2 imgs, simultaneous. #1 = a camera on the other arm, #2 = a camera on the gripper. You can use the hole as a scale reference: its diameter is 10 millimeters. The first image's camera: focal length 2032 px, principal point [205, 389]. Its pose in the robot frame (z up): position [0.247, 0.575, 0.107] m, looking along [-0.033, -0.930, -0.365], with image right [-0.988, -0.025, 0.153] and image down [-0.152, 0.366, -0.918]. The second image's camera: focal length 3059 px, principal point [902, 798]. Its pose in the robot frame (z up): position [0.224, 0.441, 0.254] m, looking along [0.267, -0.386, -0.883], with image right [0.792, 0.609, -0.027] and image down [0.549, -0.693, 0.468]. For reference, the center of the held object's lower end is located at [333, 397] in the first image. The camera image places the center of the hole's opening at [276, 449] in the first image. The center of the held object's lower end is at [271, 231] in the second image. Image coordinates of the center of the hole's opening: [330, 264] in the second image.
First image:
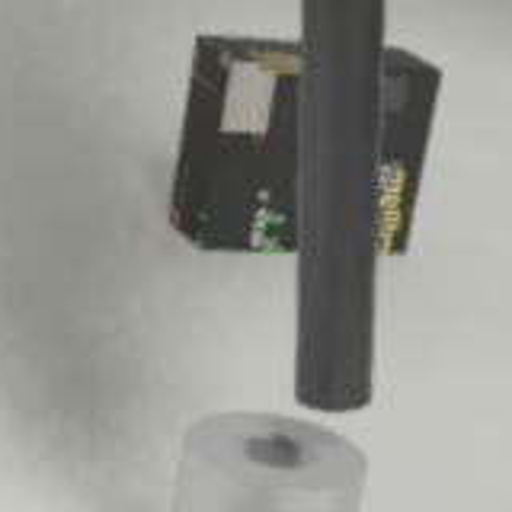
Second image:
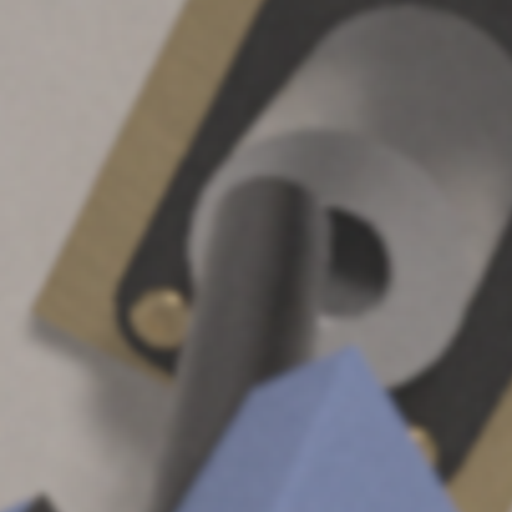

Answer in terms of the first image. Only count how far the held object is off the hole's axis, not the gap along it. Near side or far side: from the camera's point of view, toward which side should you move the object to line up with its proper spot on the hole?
Far side

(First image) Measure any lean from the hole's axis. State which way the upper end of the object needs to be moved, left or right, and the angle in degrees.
Right, 9 degrees

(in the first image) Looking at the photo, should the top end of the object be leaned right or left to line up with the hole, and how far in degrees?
Right, 9°

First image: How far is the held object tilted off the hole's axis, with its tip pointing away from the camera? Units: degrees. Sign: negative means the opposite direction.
+2

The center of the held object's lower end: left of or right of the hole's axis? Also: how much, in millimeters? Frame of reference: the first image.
right, 6 mm

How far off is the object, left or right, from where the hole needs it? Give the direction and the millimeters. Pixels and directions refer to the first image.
6 mm right

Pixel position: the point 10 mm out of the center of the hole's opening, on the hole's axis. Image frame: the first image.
[290, 374]

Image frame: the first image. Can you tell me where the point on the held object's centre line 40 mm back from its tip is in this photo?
[341, 68]

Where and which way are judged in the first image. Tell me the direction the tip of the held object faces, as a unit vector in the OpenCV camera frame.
[0.00, 0.92, 0.39]

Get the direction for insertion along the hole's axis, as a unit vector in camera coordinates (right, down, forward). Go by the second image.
[0.03, -0.47, 0.88]

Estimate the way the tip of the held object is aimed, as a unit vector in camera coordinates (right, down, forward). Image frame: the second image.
[-0.11, -0.53, 0.84]

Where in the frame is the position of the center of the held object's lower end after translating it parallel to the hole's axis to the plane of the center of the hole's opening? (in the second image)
[294, 197]

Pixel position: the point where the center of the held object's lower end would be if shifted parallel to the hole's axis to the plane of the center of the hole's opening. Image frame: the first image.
[320, 466]
